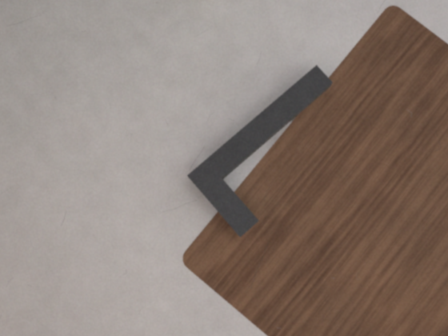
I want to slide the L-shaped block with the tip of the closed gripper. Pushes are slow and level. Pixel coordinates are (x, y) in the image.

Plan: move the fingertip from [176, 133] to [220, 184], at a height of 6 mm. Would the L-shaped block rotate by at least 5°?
Yes
